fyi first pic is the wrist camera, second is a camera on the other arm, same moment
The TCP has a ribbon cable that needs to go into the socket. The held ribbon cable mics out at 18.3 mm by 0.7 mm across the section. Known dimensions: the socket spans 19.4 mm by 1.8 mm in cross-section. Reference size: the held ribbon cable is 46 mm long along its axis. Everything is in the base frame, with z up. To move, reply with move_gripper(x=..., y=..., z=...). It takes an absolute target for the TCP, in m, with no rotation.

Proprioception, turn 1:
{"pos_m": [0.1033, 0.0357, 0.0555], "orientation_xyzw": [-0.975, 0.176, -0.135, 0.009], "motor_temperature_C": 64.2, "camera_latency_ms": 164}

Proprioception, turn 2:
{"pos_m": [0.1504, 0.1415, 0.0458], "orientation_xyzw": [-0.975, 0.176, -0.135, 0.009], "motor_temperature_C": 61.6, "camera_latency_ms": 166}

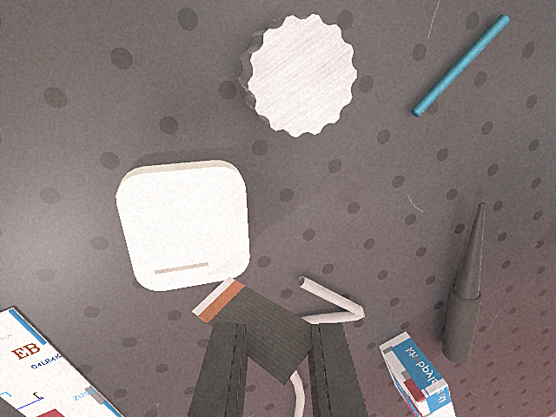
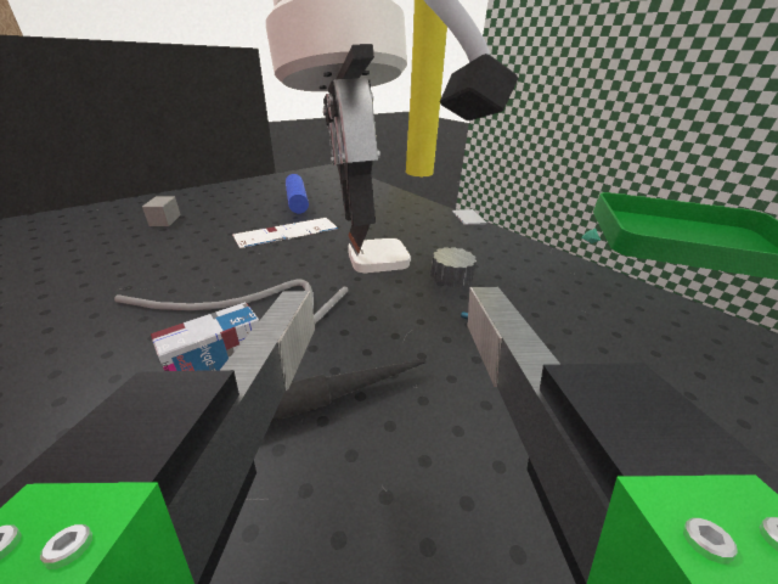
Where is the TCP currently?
[0.1504, 0.1415, 0.0458]
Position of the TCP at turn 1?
[0.1033, 0.0357, 0.0555]
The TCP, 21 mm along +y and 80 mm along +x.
move_gripper(x=0.2304, y=0.1625, z=0.0458)
